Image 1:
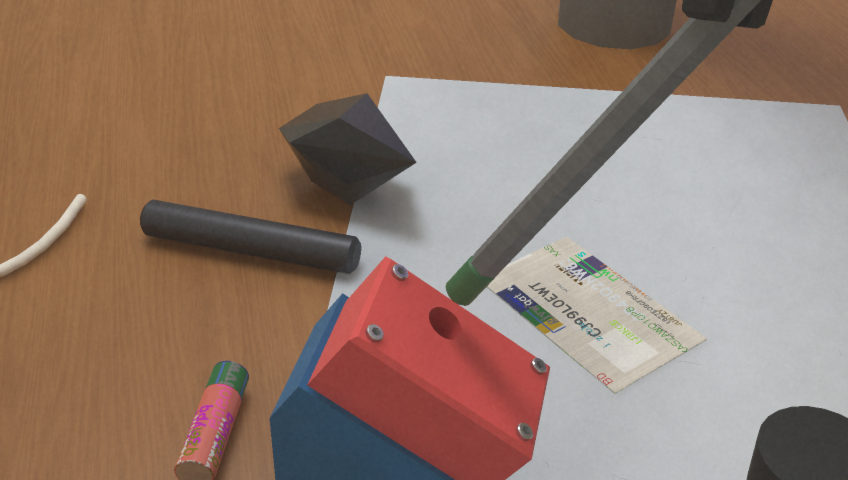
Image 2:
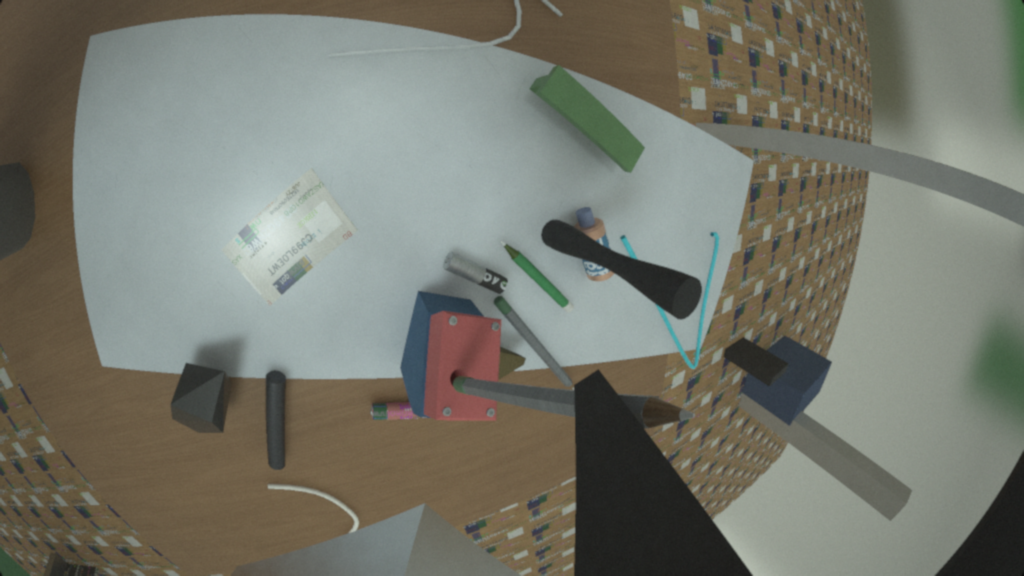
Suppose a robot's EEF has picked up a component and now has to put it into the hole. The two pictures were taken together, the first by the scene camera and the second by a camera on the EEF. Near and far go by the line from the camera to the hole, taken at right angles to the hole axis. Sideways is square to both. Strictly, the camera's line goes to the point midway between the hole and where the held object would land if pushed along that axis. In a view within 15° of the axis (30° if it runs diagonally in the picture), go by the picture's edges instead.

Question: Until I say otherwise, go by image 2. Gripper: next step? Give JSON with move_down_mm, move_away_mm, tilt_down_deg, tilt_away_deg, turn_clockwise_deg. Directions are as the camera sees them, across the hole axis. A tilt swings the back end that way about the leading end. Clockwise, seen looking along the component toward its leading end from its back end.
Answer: {"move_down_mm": -2.9, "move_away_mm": 2.7, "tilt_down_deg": -1, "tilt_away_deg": 1, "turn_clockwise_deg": 0}
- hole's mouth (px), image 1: (445, 323)
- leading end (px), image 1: (457, 294)
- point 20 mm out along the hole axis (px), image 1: (483, 285)
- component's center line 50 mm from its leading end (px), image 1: (557, 187)
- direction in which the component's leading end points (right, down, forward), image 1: [-0.52, 0.61, 0.60]
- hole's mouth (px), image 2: (459, 378)
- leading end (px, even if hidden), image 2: (460, 384)
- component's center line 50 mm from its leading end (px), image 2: (502, 392)
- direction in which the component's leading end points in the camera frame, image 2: [-0.49, 0.17, 0.86]
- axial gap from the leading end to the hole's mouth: 9.4 mm
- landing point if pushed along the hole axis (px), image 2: (454, 383)
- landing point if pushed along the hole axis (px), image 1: (439, 312)
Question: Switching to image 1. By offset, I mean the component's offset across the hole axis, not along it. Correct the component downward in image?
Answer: Yes
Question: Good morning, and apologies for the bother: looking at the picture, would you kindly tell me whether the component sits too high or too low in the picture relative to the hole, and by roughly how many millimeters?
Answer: Too high, by 3.5 mm
